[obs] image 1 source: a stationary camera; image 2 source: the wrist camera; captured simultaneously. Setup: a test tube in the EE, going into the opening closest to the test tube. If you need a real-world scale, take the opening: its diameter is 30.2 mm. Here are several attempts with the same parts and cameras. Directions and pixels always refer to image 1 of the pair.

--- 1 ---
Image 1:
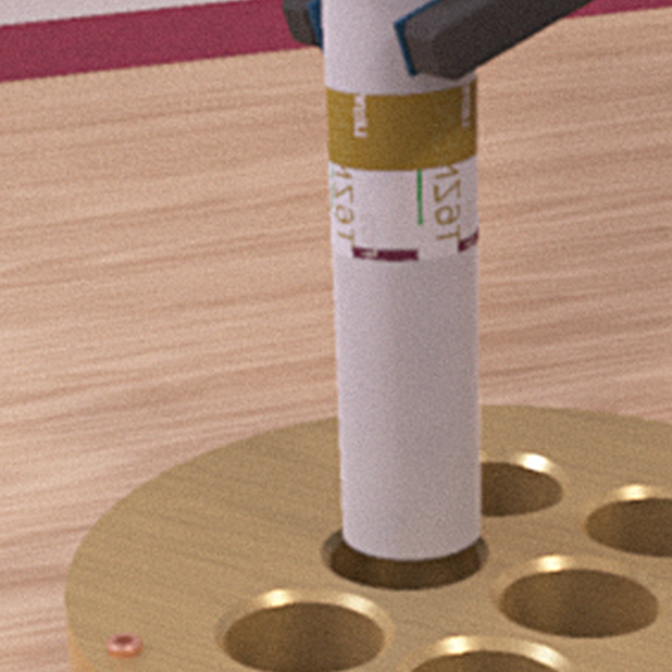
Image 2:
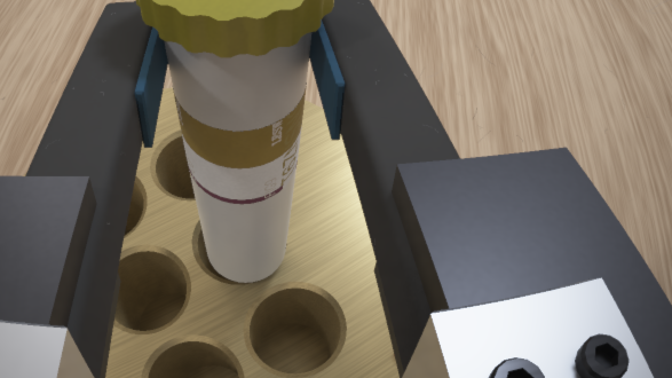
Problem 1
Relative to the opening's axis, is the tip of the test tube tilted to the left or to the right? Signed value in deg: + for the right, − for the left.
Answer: 2

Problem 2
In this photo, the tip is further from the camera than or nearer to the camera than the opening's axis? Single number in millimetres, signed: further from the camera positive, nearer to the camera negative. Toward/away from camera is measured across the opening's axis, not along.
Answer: 4

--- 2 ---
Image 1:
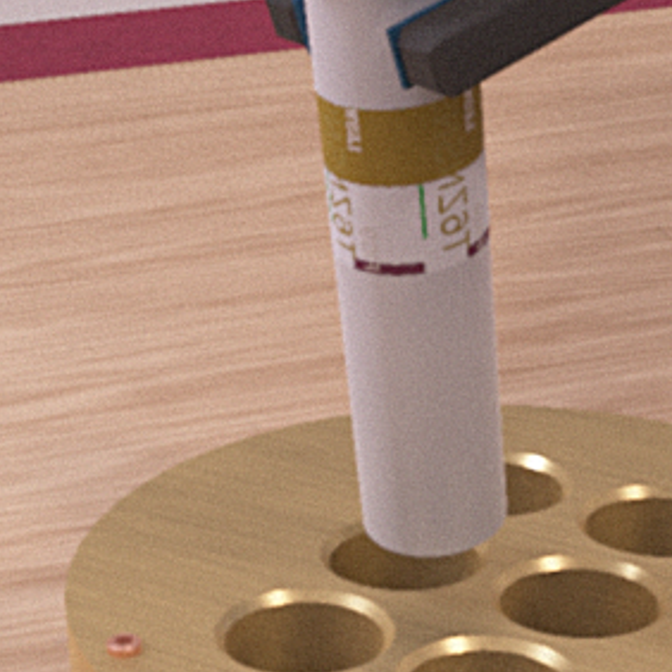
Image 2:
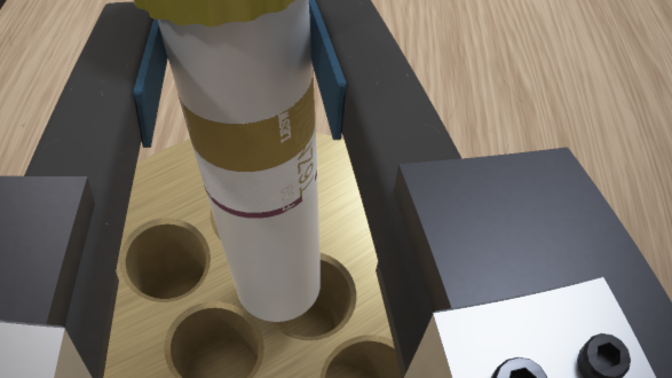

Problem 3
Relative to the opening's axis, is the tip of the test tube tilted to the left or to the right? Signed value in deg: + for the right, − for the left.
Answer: 5

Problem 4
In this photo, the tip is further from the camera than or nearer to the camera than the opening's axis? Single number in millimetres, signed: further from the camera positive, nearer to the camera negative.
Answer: -10

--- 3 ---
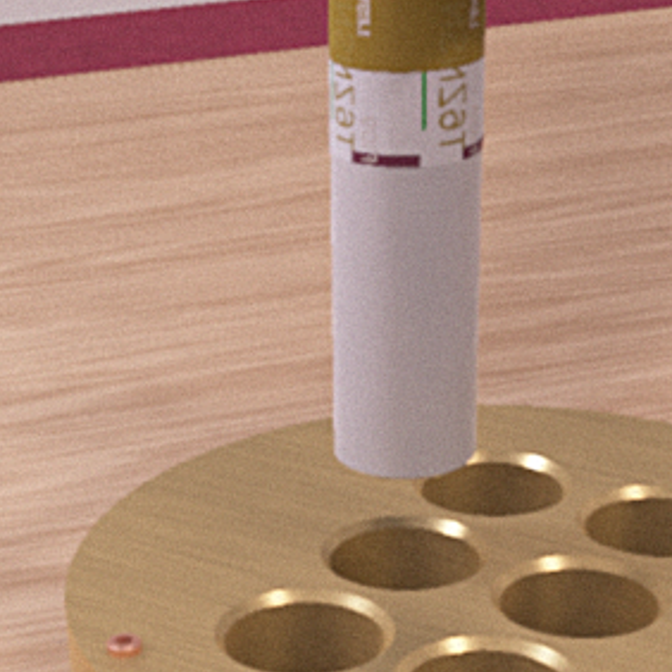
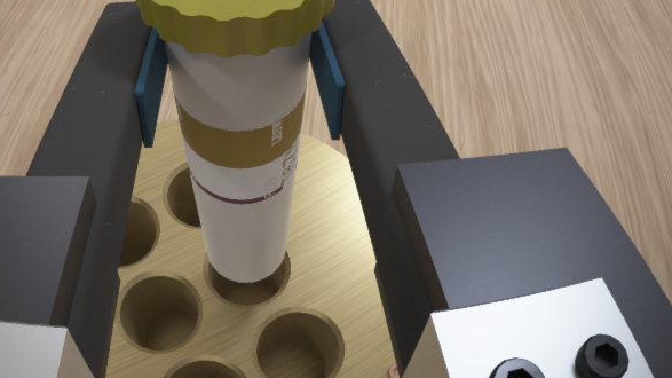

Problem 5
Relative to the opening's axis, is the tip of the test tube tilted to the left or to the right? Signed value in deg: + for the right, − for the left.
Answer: 0

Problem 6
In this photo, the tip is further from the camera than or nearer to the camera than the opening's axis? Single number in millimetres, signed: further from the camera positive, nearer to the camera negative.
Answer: 0
